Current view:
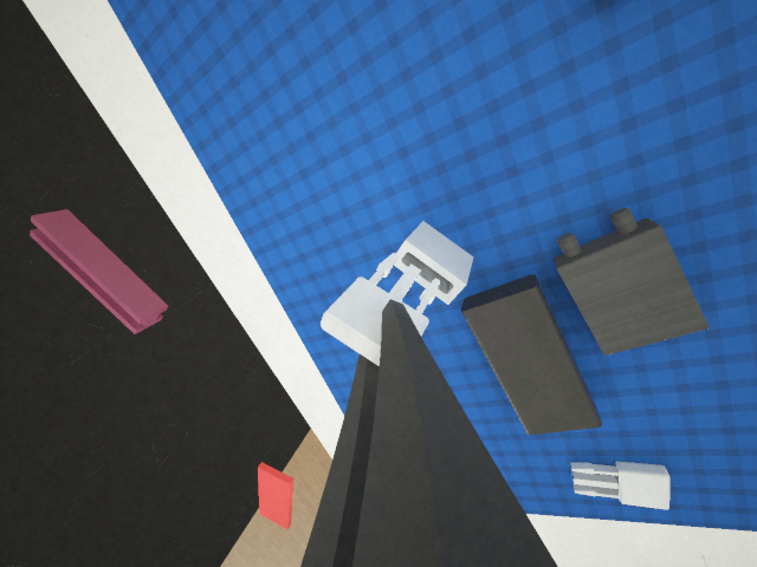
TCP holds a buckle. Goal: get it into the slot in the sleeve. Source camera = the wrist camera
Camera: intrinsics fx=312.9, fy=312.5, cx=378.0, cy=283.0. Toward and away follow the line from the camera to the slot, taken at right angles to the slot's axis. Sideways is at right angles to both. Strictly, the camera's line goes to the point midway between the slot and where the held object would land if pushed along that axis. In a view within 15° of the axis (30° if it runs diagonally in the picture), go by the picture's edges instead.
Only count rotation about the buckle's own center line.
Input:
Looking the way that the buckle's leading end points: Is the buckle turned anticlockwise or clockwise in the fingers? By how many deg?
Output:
Anticlockwise, 3.9°
